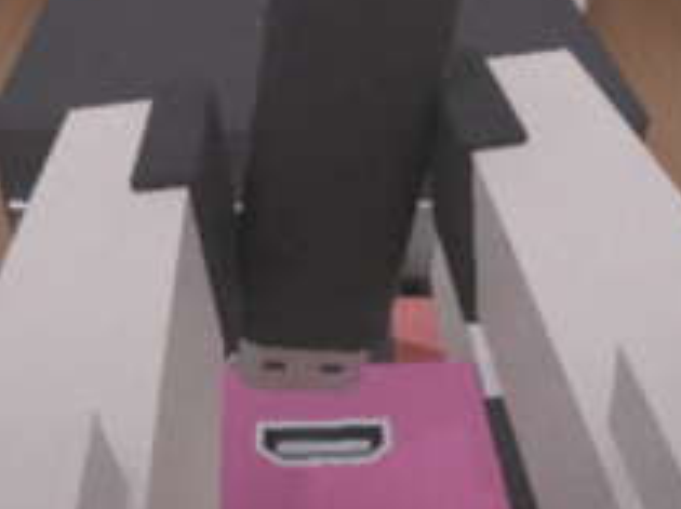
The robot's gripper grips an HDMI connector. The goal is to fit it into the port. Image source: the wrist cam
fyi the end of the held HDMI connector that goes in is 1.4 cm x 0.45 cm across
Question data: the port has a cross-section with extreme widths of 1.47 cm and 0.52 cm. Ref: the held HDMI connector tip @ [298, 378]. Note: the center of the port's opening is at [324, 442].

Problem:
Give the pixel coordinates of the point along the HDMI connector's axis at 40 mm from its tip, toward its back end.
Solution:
[354, 50]
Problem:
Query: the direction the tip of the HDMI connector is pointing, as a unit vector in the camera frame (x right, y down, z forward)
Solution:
[-0.16, 0.88, 0.44]
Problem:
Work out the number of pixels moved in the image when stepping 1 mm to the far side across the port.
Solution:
6.4
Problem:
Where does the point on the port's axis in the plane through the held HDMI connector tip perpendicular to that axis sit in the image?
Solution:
[325, 375]
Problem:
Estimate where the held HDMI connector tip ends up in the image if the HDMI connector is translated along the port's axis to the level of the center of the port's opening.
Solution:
[298, 446]
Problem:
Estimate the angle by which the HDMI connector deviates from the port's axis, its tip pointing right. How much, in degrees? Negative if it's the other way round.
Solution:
-7
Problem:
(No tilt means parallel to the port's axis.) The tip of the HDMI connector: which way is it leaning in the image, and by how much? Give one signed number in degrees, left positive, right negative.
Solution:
7°
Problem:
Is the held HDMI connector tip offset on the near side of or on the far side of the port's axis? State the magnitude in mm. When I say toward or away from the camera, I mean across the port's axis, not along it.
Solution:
near side, 0.6 mm
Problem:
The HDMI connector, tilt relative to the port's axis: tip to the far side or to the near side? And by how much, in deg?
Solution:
near side, 1°
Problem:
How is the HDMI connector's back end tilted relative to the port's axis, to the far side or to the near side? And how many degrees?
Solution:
far side, 1°
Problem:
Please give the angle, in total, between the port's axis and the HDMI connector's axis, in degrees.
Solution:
7°
